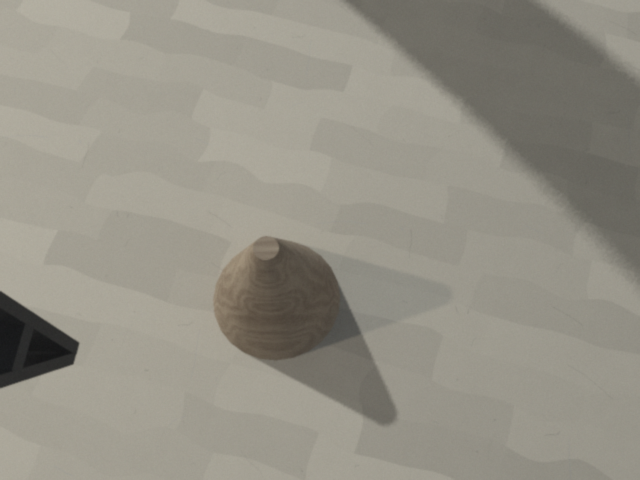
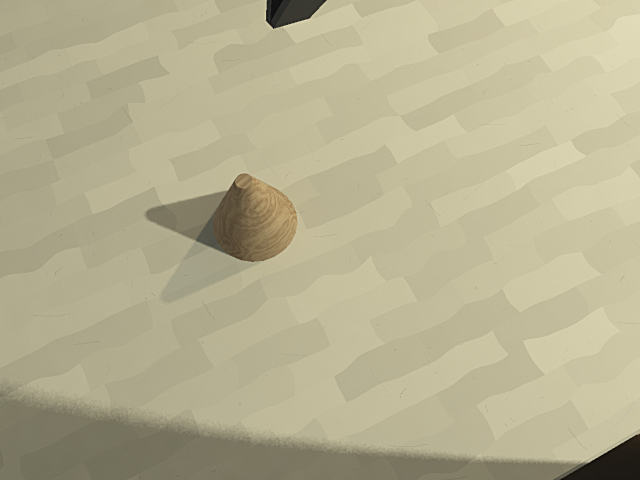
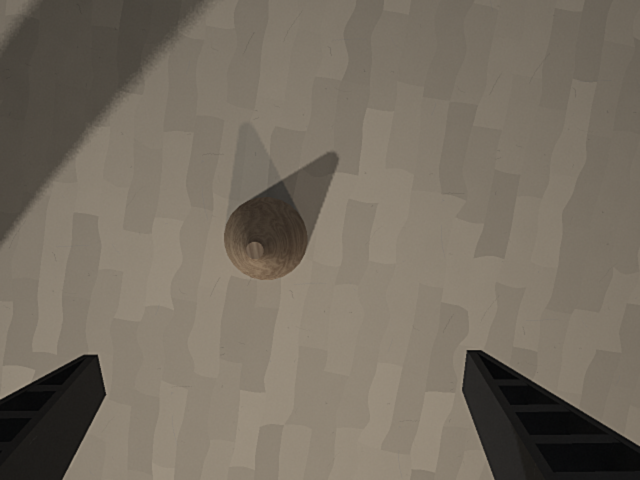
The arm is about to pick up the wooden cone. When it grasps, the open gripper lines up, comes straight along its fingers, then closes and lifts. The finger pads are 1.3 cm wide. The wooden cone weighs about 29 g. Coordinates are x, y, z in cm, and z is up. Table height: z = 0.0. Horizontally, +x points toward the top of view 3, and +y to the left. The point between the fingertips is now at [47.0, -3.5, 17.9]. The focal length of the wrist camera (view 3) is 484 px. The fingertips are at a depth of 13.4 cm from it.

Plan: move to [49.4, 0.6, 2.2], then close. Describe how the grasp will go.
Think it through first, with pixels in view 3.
Open fingertips: [147, 232] and [316, 230]
Their height above the table: 2.2 cm
Way in: clear.
The fingers overlap it by 3.4 cm from their tips.
Width at the pads: 3.5 cm
Once gripped, the pads press on it about 20° from head-on.
Weight: about 29 g
Center of mass: [262, 241]
The pads can hold that.
Answer: It's held firmly, and lifts cleanly.

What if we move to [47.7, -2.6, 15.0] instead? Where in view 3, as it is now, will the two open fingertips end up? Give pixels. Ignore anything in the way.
[110, 321] and [411, 318]

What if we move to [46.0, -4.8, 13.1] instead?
[192, 351] and [457, 348]

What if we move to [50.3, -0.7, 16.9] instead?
[12, 253] and [359, 249]

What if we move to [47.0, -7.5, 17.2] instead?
[247, 365] and [591, 361]
